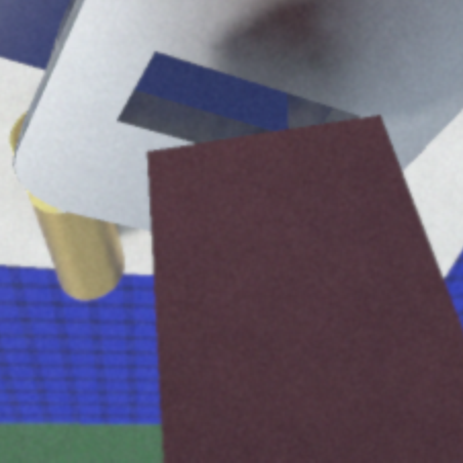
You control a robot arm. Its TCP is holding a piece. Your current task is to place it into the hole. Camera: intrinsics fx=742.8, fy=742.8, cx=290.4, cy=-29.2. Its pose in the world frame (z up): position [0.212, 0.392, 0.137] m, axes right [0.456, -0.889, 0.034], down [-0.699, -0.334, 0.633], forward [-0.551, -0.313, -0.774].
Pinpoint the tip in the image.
(267, 168)

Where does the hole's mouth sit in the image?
(238, 118)

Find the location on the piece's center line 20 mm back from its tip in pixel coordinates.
(295, 298)

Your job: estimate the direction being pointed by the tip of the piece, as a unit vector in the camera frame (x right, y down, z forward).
[-0.19, -0.59, 0.78]

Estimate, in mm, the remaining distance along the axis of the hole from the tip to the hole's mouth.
10.4 mm

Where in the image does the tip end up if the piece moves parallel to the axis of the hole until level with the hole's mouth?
(267, 112)

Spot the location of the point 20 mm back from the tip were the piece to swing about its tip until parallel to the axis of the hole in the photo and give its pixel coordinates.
(269, 303)

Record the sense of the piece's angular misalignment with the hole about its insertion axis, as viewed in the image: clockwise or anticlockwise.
anticlockwise

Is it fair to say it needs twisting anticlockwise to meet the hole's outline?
No

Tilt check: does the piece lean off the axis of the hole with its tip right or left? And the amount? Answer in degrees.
9 deg left

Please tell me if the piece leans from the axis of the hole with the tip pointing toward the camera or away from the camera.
Away

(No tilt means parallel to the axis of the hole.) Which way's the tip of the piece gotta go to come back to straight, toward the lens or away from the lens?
Toward

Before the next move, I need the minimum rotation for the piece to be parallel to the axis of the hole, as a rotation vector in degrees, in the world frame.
[-7, -6, 0]

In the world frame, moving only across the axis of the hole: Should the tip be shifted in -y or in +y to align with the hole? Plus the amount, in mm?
3.4 mm +y

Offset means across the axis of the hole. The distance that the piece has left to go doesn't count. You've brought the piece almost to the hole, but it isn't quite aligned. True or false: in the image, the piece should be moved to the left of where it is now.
True

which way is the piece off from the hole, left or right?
right

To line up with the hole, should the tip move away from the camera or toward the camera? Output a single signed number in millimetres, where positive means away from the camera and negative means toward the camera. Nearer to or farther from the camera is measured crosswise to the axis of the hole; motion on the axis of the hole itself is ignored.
1.4

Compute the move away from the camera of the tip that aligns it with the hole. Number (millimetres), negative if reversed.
1.4

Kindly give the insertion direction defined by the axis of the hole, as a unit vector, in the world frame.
[0.00, 0.00, -1.00]

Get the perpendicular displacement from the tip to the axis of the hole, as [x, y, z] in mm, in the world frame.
[-3.1, 3.4, 0.0]
